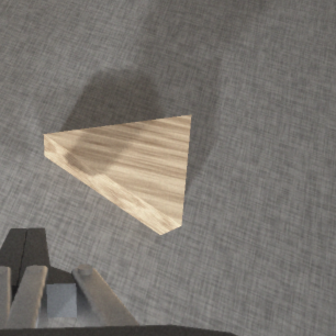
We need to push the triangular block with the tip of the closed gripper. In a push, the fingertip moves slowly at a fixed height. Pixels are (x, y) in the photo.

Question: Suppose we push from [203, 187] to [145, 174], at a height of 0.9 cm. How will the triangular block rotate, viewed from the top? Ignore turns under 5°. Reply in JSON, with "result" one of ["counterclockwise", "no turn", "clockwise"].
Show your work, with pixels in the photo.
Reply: In the photo, it goes mostly left.
The center of mass is at [130, 165]. Projected to the push's height, it's at [127, 170].
The push's line passes through the center of mass.
Pushing left, through the center of mass, slides it with almost no turn.
Answer: {"result": "no turn"}
